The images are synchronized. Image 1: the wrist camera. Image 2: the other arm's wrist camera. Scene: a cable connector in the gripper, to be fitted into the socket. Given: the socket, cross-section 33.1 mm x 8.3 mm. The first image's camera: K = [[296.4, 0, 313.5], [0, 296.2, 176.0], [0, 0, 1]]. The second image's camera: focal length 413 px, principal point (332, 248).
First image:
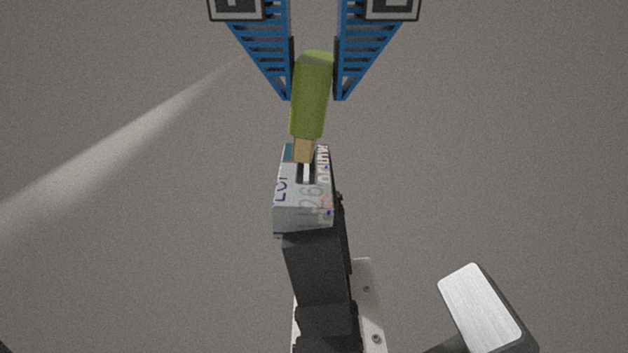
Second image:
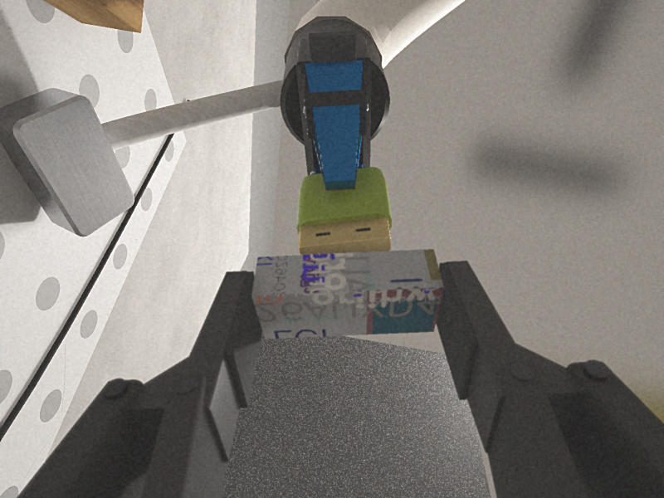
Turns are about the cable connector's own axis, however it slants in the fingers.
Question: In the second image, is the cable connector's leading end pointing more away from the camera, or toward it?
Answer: Toward

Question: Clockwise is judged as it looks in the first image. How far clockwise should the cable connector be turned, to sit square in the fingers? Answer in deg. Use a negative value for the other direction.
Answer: -6.2

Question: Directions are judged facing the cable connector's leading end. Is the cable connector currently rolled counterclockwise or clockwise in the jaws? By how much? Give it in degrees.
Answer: 6.2° counterclockwise

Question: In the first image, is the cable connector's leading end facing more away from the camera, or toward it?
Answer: Away

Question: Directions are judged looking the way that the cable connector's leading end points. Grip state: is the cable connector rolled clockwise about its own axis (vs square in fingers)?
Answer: Yes

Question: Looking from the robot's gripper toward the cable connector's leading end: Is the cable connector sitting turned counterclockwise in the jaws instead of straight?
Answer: No
